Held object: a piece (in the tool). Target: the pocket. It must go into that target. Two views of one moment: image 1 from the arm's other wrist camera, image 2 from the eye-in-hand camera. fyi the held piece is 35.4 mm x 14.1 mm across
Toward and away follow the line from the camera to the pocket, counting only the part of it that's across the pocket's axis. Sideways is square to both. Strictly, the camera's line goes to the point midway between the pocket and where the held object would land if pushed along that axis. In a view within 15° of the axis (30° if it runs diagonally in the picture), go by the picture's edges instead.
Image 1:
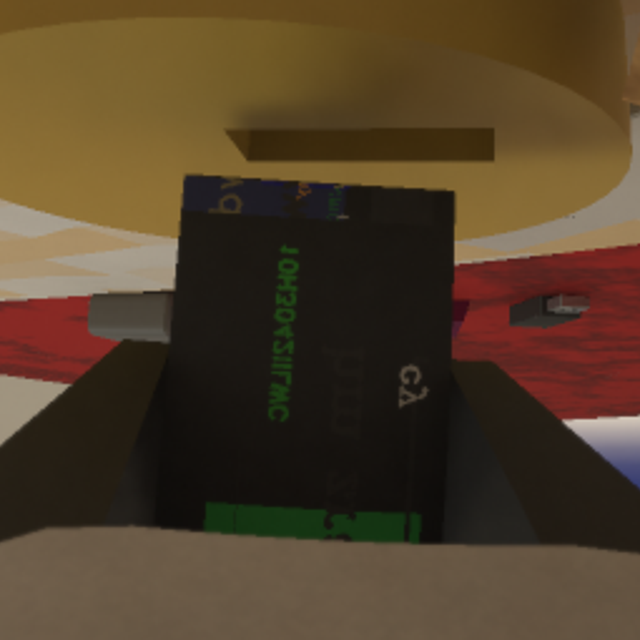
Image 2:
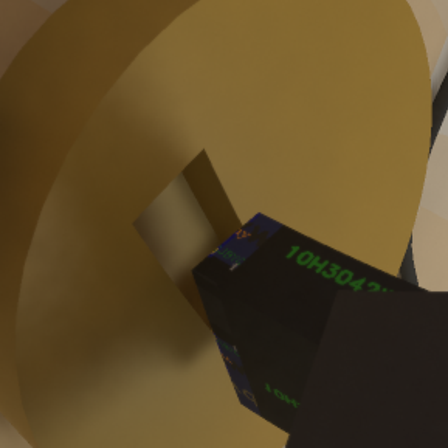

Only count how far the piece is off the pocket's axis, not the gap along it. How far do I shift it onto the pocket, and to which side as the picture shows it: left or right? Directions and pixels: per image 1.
6.1 mm to the right

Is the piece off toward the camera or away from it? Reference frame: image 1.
toward
